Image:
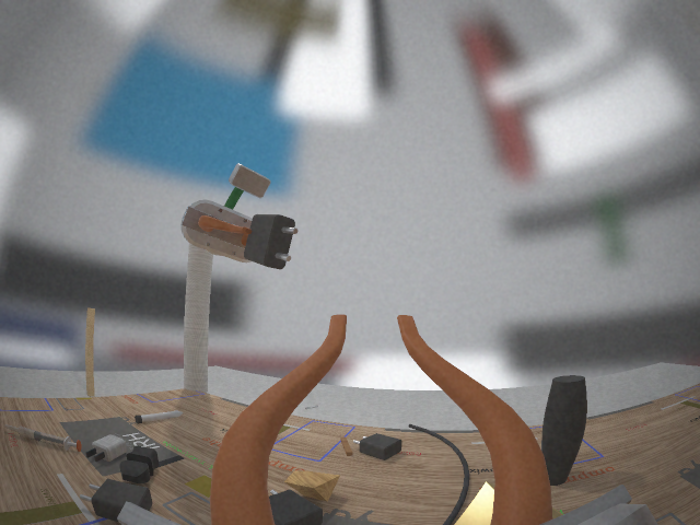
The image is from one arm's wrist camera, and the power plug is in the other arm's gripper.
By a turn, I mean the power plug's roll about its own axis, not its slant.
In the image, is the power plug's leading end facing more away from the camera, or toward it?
Toward

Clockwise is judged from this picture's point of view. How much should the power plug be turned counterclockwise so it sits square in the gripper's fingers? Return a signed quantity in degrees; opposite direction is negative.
-6.5

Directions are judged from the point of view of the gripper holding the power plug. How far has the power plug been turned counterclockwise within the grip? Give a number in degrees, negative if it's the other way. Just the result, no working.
-6.5
